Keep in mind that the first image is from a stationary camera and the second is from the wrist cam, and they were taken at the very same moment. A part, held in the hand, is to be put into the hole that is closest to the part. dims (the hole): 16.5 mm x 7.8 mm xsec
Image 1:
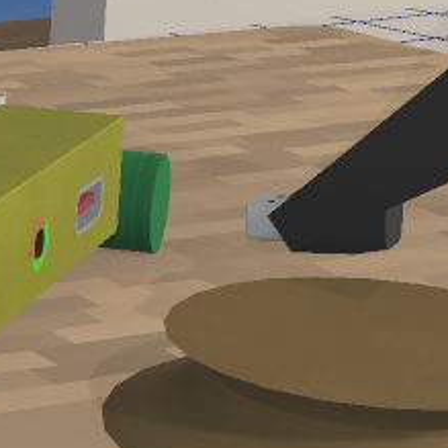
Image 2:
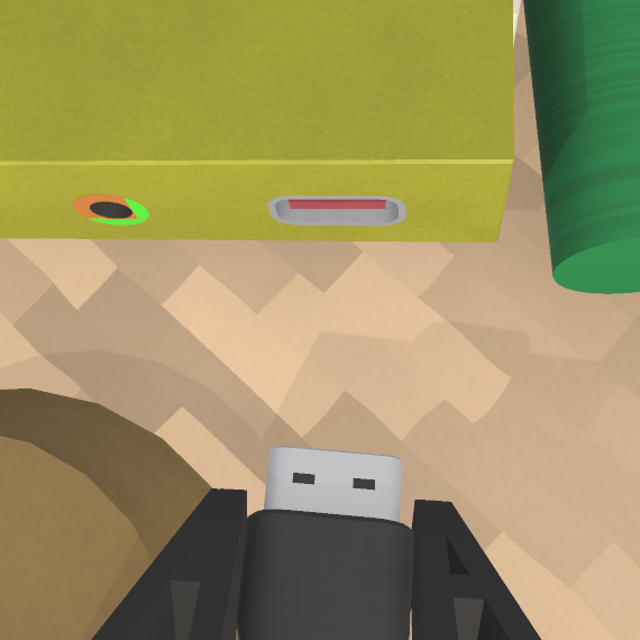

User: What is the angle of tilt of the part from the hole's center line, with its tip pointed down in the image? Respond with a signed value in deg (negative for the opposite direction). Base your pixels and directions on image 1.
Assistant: 6
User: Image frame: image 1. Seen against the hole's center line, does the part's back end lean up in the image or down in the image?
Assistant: up
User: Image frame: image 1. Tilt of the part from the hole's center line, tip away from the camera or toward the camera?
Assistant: away
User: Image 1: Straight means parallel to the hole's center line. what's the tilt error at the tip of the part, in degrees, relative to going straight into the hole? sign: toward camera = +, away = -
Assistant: -3°
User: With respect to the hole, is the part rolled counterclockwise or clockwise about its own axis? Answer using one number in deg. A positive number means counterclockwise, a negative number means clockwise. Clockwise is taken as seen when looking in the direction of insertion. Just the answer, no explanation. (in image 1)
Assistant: -5
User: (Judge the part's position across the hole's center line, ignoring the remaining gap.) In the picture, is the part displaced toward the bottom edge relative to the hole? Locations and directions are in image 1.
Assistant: No
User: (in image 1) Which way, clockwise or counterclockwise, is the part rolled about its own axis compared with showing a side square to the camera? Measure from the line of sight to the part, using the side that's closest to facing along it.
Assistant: counterclockwise
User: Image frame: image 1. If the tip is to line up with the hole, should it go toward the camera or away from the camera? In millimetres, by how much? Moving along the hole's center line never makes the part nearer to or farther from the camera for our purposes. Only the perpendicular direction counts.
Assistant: 1.2 mm toward
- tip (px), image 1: [256, 217]
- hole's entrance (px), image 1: [89, 205]
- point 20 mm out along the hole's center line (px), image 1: [185, 217]
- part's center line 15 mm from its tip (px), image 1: [333, 219]
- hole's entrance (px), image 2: [336, 210]
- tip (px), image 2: [335, 457]
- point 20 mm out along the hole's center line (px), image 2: [329, 353]
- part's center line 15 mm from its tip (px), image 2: [325, 582]
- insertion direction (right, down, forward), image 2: [0.06, -0.95, 0.30]
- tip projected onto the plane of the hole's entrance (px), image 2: [347, 207]
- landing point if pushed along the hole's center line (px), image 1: [91, 198]
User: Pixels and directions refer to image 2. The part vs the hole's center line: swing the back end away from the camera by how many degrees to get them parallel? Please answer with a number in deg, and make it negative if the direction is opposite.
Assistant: 6
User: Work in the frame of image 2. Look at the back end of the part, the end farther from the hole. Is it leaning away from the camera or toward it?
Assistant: Toward it
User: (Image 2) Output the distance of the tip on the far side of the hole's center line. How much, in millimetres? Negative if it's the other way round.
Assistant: -1.4
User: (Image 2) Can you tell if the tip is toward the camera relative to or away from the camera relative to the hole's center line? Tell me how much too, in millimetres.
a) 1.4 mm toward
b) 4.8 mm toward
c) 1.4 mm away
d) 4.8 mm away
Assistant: a
